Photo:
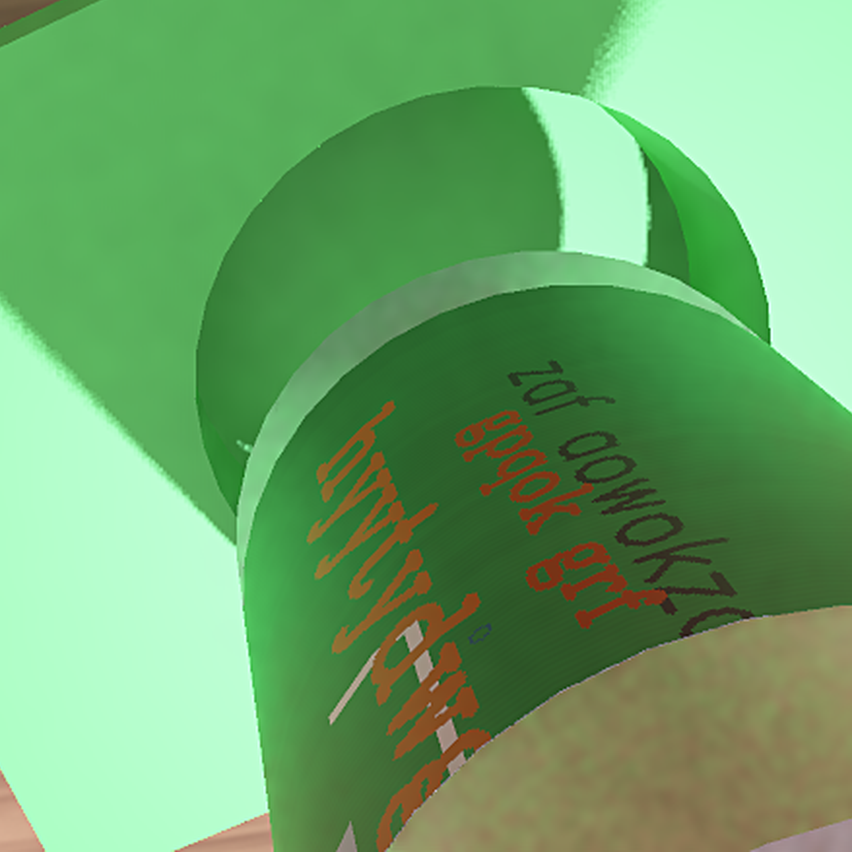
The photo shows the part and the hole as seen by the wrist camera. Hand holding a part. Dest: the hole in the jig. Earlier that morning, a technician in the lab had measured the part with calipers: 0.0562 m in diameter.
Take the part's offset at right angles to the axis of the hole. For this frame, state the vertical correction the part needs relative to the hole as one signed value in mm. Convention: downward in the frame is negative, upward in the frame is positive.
+8.3 mm

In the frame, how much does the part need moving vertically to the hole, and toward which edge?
8.3 mm, toward the top edge
